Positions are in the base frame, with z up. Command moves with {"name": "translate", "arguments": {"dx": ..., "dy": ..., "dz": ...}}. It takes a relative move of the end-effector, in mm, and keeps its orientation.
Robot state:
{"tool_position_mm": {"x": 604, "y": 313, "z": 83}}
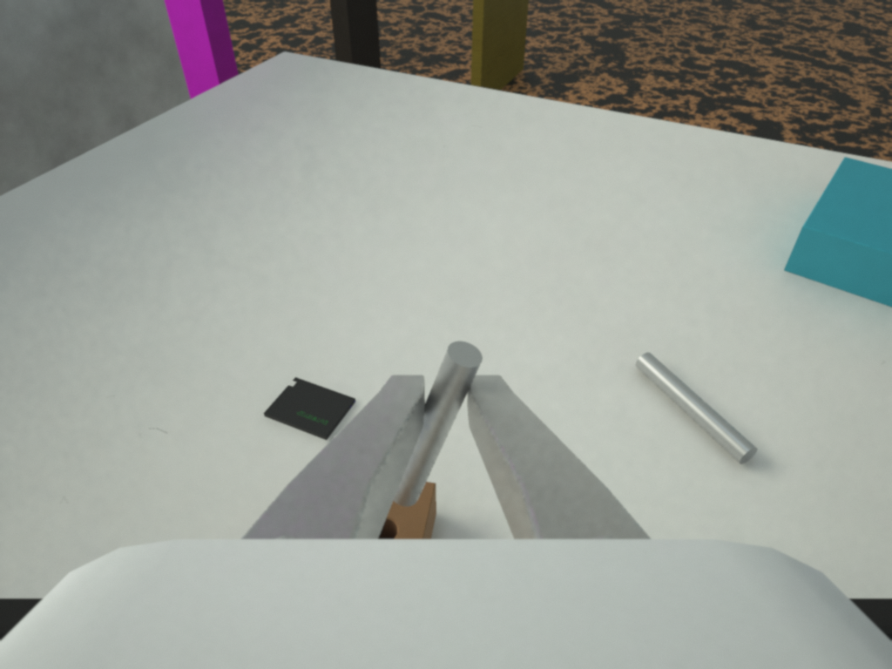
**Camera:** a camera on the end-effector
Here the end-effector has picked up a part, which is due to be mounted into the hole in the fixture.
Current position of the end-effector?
{"x": 604, "y": 313, "z": 83}

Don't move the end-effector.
{"name": "translate", "arguments": {"dx": 0, "dy": 0, "dz": 0}}

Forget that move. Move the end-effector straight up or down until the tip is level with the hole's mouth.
{"name": "translate", "arguments": {"dx": 0, "dy": 0, "dz": -22}}
